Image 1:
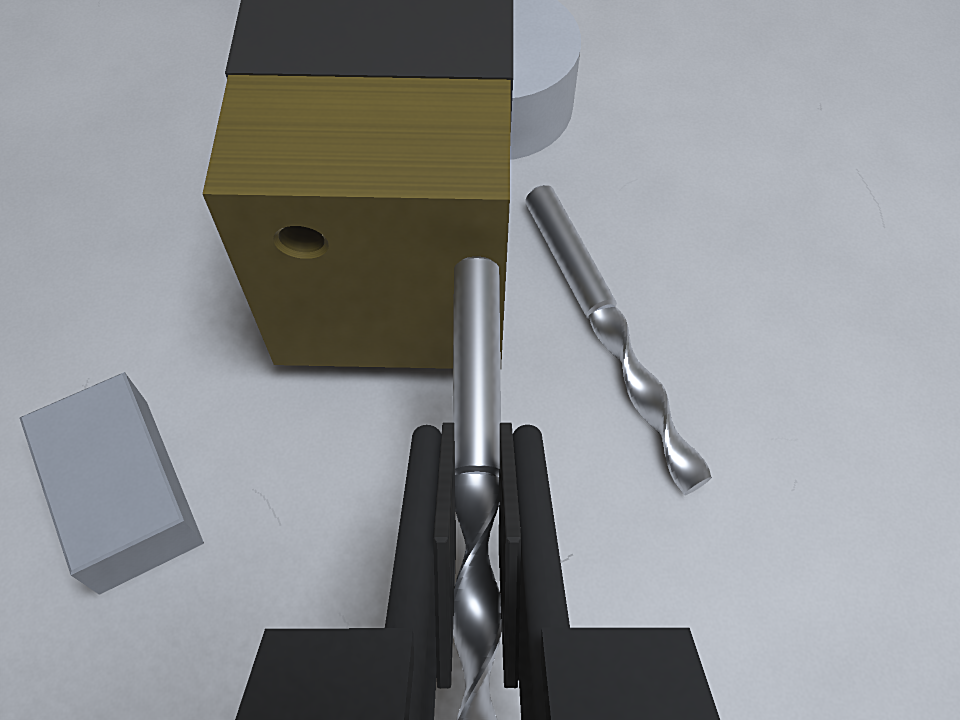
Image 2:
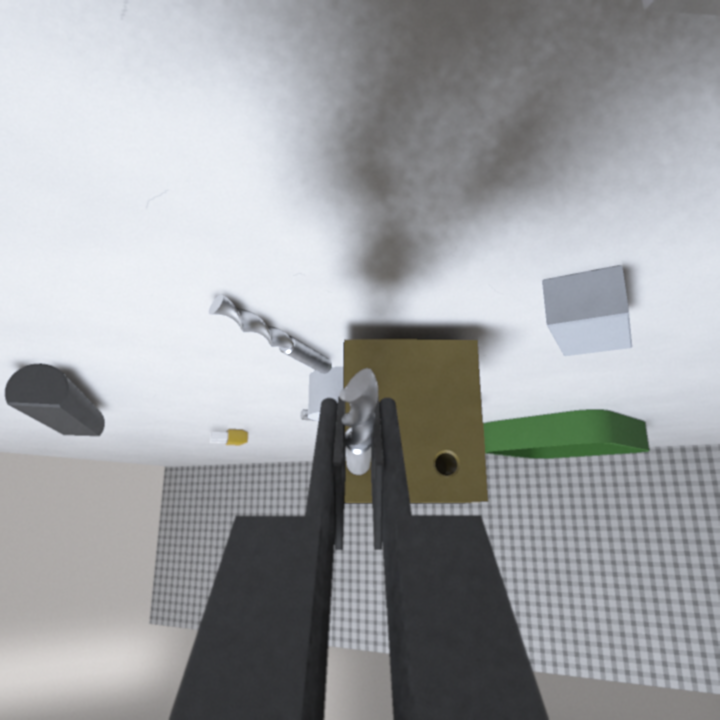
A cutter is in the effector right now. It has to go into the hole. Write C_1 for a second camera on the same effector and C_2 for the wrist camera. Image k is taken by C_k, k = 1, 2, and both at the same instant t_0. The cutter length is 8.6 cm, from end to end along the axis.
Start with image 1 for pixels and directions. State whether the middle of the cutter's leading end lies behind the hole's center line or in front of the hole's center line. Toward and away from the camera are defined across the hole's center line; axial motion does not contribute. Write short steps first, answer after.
Leading end at (476, 265), hole at (301, 242)
Gap along the axis ≈ 4.3 mm
Pushed straight in, it lands at (477, 245)
Its miss has a component of 14.5 px toward the viewer
Scale that way ≈ 3.26 px/mm
Offset = 14.5 / 3.26 = 4.4 mm
=> In front
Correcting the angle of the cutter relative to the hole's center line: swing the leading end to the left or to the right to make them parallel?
Right
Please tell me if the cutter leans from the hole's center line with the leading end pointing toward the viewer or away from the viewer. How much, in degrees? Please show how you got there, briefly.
Leading end at (476, 265)
50 mm back along its center line: (477, 546)
If it were straight, that would be at (469, 538)
The difference has a component of 10.0 px away from the viewer
At about 2.11 px/mm, that's 10.0 / 2.11 = 4.7 mm
Its rear end leans asin(4.7 / 50) = 5° that way, so its leading end points toward the viewer
=> Toward, 5°
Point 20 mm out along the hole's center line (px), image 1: (287, 338)
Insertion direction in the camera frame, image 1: [0.02, -0.88, 0.48]
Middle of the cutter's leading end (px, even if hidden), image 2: (358, 463)
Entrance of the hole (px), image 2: (446, 464)
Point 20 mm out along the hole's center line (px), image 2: (458, 459)
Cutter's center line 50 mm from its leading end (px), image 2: (358, 429)
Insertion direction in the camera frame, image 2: [-0.03, 0.27, 0.96]
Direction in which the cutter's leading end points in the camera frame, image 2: [0.00, 0.36, 0.93]
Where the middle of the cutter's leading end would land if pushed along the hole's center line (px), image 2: (358, 464)
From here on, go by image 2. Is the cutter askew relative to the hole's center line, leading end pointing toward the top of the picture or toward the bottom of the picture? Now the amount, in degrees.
Down, 6°
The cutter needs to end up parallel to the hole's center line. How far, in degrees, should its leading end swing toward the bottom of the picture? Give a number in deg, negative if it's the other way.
-6
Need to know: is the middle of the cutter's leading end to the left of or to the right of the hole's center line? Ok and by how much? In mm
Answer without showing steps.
Left, 31.9 mm
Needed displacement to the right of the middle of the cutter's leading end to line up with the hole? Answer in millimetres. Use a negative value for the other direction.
31.9
